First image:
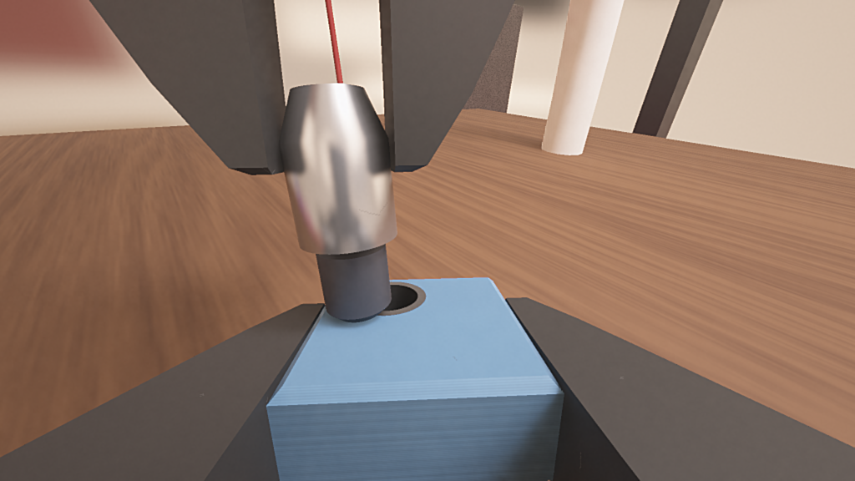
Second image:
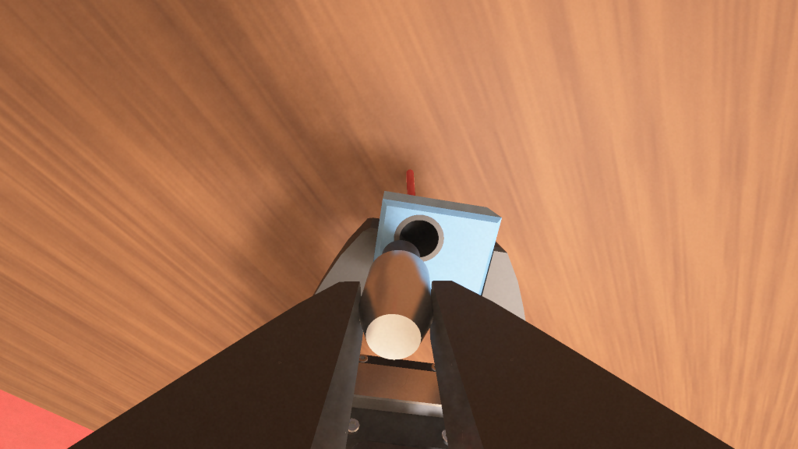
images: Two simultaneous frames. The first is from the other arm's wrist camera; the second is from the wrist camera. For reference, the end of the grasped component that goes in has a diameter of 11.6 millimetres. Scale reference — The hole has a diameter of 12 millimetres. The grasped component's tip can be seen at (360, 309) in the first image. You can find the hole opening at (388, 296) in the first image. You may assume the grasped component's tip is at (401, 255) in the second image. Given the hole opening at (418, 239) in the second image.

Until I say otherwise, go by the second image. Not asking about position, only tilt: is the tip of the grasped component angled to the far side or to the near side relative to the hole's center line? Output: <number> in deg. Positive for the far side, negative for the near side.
-2
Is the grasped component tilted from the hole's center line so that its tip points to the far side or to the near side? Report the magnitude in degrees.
2° to the near side
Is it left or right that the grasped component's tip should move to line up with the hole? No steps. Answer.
Right
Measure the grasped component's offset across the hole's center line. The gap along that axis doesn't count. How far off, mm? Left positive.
6.1 mm
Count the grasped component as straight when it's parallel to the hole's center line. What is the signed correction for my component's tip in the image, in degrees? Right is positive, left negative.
-4°
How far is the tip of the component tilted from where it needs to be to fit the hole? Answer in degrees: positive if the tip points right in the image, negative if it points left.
+4°
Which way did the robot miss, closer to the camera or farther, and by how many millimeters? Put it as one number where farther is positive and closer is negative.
+4.3 mm
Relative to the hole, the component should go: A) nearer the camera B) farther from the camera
A
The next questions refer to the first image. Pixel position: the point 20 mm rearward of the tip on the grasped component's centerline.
(344, 201)
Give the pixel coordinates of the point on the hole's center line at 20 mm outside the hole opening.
(383, 197)
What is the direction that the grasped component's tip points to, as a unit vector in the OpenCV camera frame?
[0.06, 0.95, 0.32]
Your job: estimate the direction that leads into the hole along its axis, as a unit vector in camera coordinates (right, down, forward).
[0.01, 0.96, 0.27]
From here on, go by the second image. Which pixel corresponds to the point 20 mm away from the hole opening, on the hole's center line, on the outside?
(425, 266)
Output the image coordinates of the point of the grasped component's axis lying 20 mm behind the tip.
(397, 290)
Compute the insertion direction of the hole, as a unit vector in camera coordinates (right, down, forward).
[-0.01, -0.28, 0.96]
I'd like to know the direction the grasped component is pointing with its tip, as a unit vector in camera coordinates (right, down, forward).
[0.05, -0.32, 0.95]
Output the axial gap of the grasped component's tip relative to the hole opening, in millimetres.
0.5
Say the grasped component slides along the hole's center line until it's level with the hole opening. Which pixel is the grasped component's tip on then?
(400, 254)
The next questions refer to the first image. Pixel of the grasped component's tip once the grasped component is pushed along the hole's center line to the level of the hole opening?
(360, 312)
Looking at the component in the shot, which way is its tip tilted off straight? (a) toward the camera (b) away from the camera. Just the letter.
b
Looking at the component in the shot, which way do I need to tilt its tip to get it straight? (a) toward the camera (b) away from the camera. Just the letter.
a
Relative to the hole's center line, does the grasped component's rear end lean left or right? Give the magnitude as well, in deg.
3° left
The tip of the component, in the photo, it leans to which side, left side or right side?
right
